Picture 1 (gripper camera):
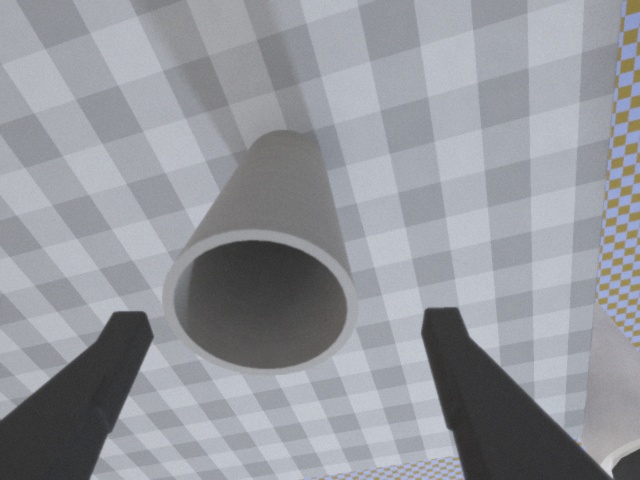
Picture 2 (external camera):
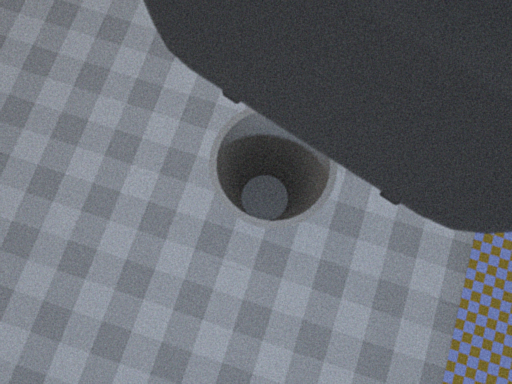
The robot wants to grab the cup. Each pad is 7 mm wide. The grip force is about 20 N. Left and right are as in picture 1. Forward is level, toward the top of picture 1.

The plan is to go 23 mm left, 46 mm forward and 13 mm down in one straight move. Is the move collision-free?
Yes
